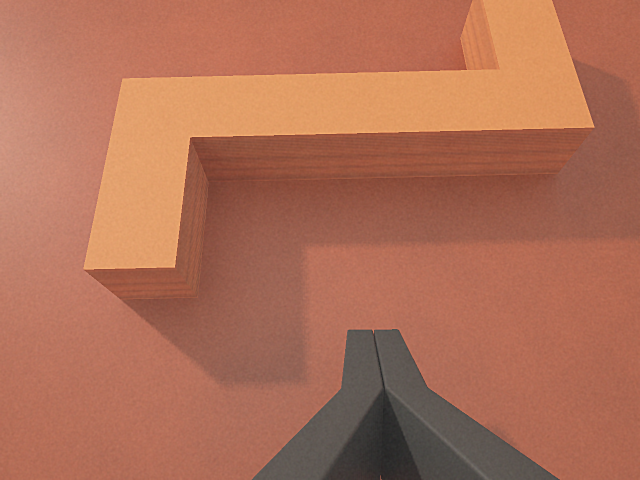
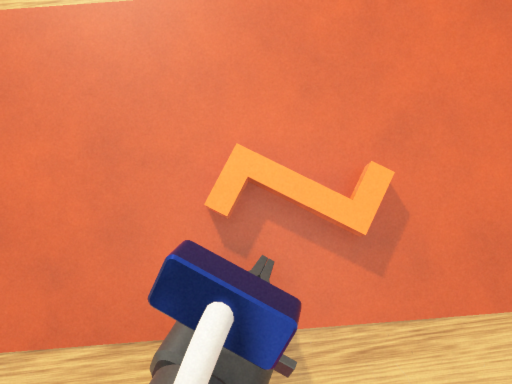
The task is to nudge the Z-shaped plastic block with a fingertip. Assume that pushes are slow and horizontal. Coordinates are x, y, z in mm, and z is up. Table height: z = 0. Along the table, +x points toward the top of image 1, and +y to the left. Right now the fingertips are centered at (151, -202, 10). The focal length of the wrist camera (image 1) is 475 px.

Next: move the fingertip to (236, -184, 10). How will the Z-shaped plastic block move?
It slides, and turns clockwise by about 25° (seen from above).

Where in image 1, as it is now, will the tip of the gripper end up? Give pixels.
(293, 71)

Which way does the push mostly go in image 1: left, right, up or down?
up

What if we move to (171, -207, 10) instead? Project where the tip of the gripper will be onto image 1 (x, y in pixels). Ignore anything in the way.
(386, 281)

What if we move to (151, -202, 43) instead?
(391, 333)
